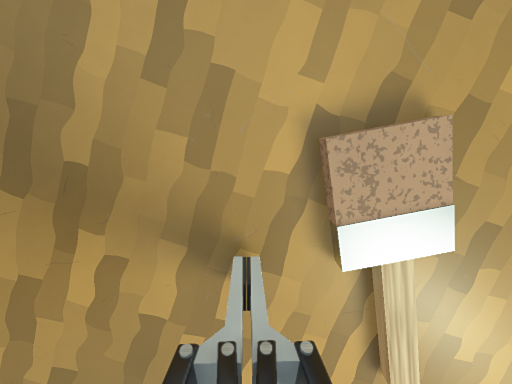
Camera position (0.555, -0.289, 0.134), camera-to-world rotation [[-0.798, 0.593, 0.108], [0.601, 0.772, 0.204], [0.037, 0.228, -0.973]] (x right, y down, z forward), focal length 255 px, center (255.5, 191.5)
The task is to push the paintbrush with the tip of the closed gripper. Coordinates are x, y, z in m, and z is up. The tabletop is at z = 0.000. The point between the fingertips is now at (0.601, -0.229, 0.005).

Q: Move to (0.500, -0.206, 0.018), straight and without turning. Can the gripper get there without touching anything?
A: No

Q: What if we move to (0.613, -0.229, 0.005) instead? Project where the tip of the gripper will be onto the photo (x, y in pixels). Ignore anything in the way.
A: (229, 282)

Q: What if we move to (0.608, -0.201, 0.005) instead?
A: (266, 310)

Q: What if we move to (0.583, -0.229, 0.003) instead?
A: (272, 250)
